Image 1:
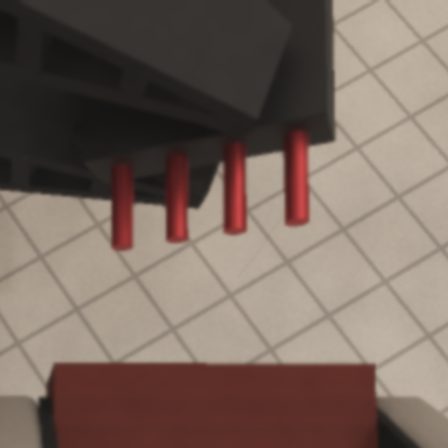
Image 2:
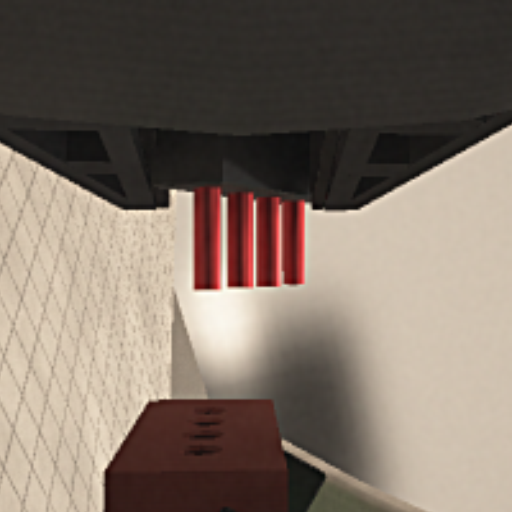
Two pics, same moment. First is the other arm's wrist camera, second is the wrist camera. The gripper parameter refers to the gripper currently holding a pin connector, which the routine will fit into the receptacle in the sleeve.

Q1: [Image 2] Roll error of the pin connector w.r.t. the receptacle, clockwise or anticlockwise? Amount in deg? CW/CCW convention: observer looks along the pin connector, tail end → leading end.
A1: 28° clockwise

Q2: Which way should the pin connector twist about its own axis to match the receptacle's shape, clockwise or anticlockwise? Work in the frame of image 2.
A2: anticlockwise

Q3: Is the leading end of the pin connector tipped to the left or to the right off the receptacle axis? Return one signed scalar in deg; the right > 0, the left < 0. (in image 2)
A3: 0

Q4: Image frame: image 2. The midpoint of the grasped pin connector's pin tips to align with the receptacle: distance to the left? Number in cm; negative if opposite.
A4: 0.6

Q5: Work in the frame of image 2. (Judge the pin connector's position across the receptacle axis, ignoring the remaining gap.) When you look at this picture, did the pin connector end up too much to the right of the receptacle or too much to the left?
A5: right

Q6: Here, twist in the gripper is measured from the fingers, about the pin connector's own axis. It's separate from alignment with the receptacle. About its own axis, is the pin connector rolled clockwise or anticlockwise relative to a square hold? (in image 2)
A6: clockwise
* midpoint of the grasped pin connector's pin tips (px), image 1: (205, 235)
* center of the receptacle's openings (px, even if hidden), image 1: (199, 374)
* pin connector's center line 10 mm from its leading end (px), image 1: (205, 164)
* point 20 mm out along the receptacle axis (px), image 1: (197, 236)
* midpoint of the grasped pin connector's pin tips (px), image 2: (254, 287)
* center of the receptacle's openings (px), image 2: (205, 428)
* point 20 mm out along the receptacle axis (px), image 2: (204, 271)
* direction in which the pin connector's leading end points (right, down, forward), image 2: [0.00, 1.00, 0.03]
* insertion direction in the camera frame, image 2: [0.00, 1.00, 0.03]
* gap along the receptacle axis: 1.8 cm
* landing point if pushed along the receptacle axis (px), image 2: (254, 427)
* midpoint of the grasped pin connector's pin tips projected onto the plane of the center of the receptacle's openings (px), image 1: (207, 366)

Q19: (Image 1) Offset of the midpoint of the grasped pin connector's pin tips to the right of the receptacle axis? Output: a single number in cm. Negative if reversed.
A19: 0.1

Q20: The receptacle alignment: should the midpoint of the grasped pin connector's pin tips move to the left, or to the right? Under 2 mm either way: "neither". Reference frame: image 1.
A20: neither
